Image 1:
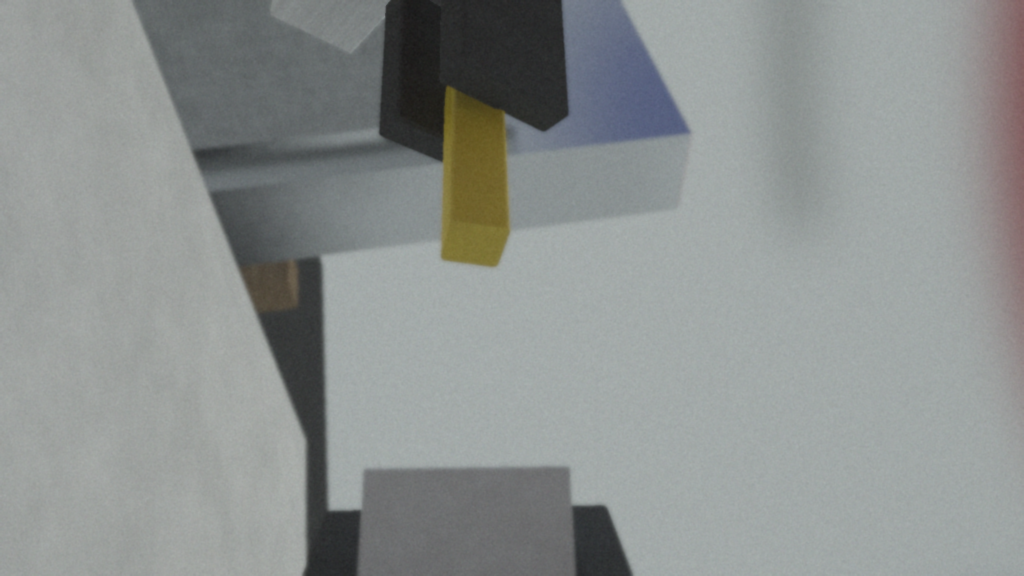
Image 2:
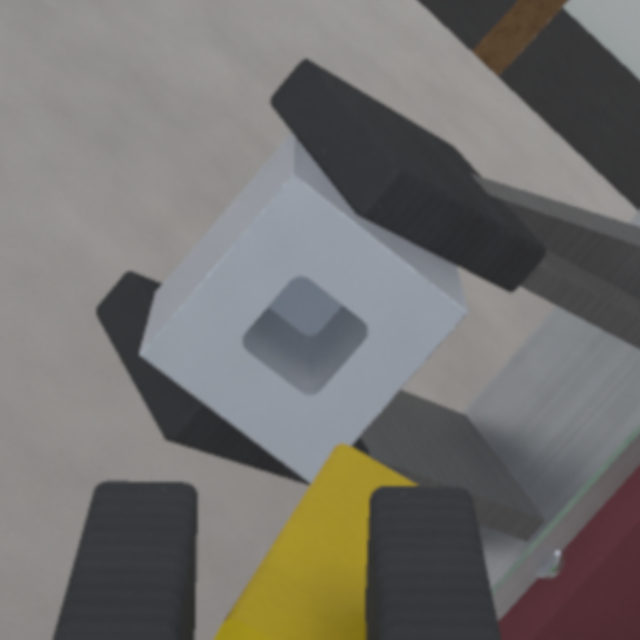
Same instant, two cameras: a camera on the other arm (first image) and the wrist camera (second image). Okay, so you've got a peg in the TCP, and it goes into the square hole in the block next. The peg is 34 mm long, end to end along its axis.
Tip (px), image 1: [474, 245]
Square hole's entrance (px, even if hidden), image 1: [467, 483]
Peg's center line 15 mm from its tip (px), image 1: [474, 166]
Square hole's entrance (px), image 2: [305, 336]
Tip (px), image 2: [359, 511]
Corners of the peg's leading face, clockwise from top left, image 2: [338, 439], [430, 492], [381, 582], [289, 528]
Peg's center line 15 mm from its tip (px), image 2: [322, 583]
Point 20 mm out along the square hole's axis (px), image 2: [304, 428]
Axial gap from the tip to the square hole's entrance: 29.9 mm
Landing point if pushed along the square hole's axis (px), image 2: [350, 357]
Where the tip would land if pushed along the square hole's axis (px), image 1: [475, 476]

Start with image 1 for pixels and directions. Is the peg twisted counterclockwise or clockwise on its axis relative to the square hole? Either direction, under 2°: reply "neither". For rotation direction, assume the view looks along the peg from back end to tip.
Counterclockwise

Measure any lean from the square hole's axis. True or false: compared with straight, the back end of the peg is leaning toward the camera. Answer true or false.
false

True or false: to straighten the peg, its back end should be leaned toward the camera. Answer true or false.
true

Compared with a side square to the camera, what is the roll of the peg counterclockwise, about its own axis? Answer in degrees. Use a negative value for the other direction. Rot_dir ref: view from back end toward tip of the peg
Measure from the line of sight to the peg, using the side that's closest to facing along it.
12

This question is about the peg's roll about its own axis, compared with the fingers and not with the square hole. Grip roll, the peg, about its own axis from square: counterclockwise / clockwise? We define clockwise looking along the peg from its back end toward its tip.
Clockwise

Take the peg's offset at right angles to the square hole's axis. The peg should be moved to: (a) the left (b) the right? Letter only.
a

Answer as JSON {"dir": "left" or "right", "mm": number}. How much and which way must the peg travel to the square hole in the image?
{"dir": "left", "mm": 1.0}

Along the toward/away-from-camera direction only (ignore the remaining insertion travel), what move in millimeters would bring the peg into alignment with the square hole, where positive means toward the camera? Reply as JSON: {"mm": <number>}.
{"mm": -4.5}

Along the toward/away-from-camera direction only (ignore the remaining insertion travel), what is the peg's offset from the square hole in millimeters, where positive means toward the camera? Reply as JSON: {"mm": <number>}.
{"mm": 4.5}

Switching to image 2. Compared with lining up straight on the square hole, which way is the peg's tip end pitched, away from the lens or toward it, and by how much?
Away from the lens, 9°

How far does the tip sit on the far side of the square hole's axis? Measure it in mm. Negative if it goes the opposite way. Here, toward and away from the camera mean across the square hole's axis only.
2.2

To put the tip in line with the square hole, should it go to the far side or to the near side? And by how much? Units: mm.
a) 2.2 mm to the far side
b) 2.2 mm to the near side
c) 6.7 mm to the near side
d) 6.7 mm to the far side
b
